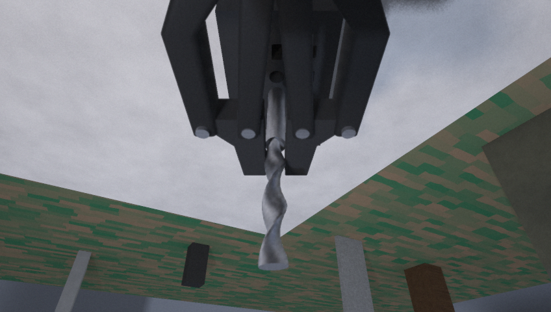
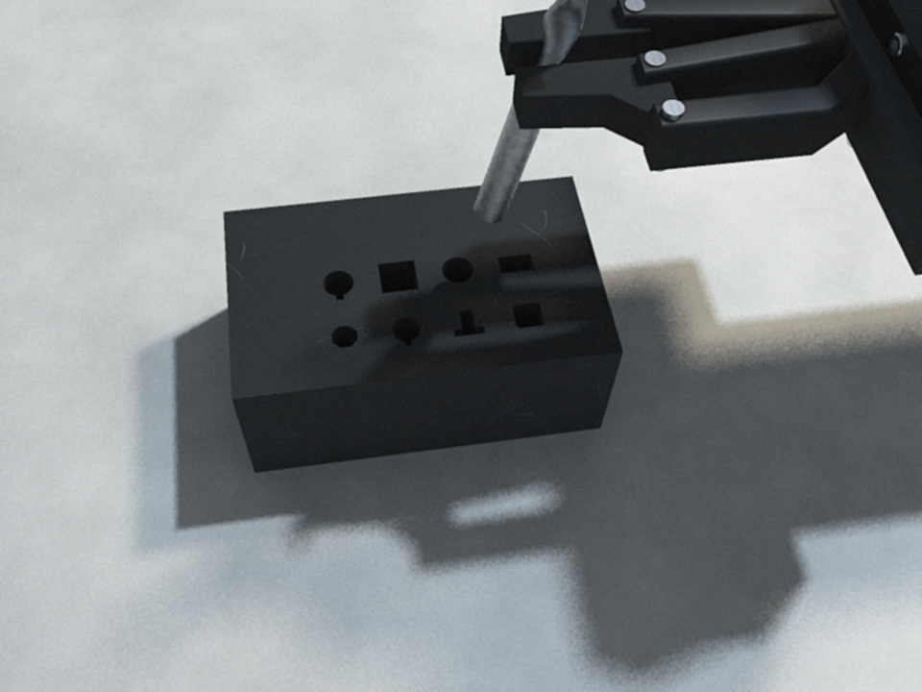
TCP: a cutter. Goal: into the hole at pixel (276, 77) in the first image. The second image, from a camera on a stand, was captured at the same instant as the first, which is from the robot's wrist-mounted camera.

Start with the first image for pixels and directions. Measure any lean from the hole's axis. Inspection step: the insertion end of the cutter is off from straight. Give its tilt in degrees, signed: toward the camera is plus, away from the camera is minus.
-12°

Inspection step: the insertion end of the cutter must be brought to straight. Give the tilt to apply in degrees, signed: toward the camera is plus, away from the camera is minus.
12°

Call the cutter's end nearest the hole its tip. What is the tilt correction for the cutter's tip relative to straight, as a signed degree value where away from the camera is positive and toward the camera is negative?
-12°

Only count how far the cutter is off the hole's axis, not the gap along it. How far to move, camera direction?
7.7 mm away from the camera.

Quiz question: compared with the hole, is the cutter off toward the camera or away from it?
Toward it

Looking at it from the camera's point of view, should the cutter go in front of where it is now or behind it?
behind
